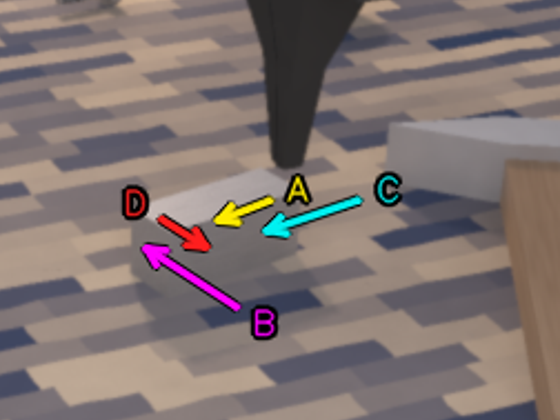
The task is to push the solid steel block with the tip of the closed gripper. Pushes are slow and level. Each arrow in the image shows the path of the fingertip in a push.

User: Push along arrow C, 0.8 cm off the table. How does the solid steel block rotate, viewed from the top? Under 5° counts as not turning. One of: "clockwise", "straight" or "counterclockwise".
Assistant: straight

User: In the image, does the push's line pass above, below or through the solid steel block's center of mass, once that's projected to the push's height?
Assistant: Through it

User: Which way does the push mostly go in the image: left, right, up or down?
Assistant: left

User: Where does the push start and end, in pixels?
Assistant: From [358, 200] to [267, 230]
